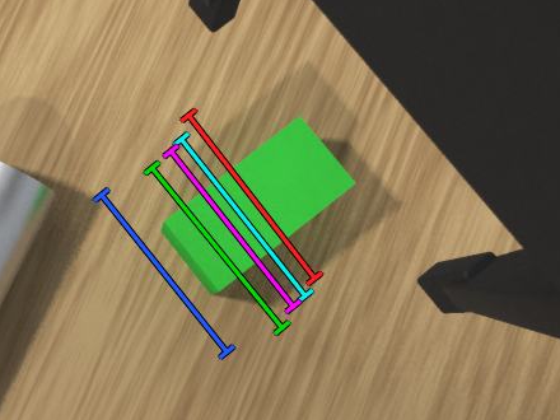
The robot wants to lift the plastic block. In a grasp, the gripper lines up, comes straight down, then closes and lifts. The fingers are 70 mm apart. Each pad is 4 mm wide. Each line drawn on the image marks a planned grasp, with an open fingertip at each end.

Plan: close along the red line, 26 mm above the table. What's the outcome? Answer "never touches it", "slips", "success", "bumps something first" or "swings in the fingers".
success
